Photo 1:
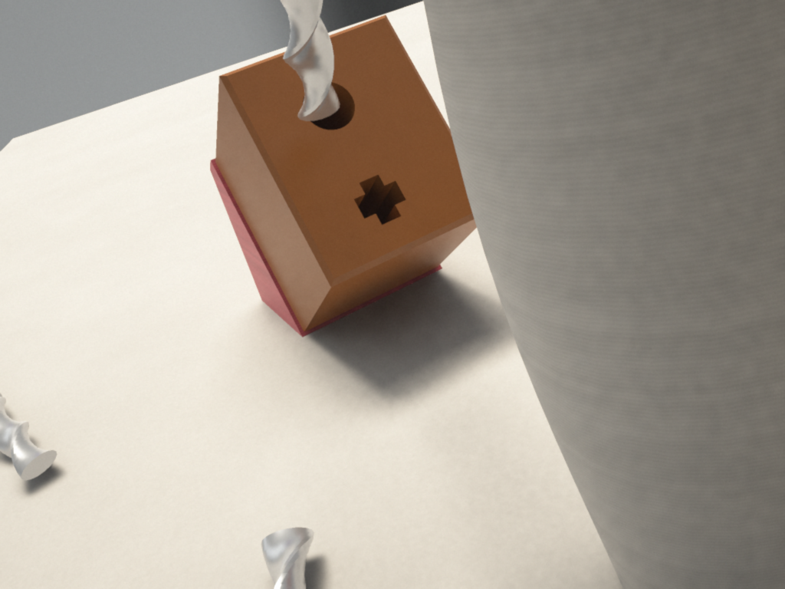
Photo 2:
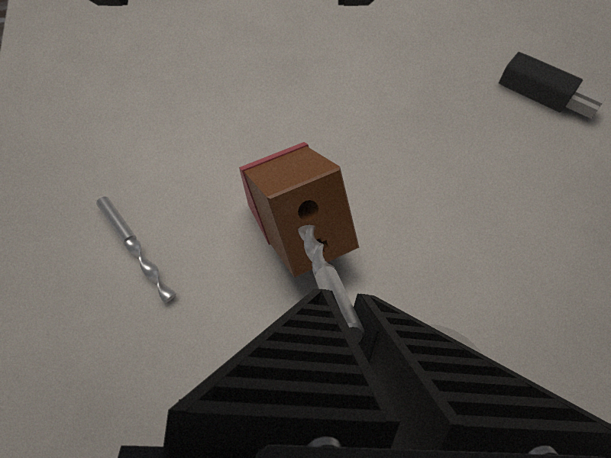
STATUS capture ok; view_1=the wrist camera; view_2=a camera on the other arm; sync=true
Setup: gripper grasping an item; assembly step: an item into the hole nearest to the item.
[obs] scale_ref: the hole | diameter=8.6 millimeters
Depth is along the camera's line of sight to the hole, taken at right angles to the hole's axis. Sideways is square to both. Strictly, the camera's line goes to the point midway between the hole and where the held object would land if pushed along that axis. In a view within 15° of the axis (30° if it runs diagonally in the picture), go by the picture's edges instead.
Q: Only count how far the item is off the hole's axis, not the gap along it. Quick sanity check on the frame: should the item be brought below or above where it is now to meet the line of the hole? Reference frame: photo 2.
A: Above

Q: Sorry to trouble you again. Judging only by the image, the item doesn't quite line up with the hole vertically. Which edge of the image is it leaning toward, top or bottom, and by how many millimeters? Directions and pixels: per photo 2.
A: Bottom, 5 mm

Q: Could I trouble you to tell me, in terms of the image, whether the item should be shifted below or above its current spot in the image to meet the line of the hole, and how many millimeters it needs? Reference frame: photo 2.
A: Above, 5 mm

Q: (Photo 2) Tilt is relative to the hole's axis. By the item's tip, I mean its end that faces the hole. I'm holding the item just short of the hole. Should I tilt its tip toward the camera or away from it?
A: Toward the camera.

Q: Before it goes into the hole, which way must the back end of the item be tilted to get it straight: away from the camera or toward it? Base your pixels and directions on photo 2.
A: The back end must be tilted 10° away from the camera.
